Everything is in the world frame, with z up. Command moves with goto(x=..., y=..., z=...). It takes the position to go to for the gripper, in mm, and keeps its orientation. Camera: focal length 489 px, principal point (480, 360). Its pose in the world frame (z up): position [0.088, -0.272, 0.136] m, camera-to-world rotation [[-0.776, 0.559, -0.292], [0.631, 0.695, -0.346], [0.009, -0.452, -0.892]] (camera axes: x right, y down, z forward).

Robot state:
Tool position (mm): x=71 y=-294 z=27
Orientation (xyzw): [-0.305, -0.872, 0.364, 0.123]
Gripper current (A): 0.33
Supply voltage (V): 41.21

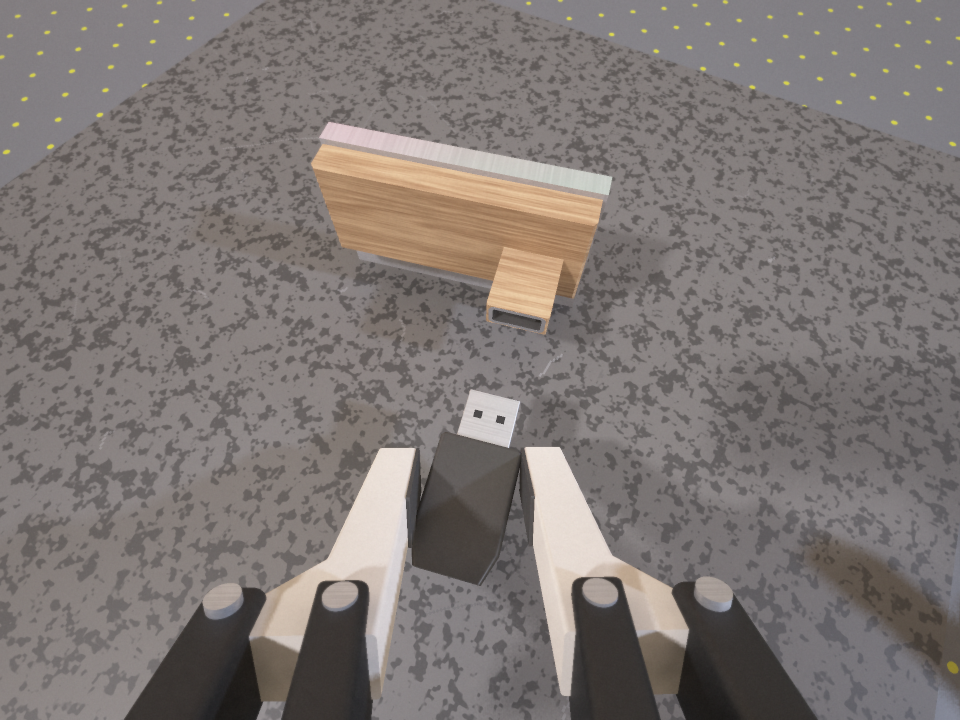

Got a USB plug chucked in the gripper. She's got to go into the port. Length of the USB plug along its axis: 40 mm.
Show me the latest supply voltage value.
41.21 V

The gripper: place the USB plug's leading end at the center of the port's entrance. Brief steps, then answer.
Now at x=71 y=-294 z=27
Move by x=-18 y=-13 z=0
x: 71 - 18 = 53
y: -294 - 13 = -307
z: 27 + 0 = 27
Answer: goto(x=53, y=-307, z=27)

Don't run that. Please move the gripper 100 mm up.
goto(x=71, y=-294, z=127)
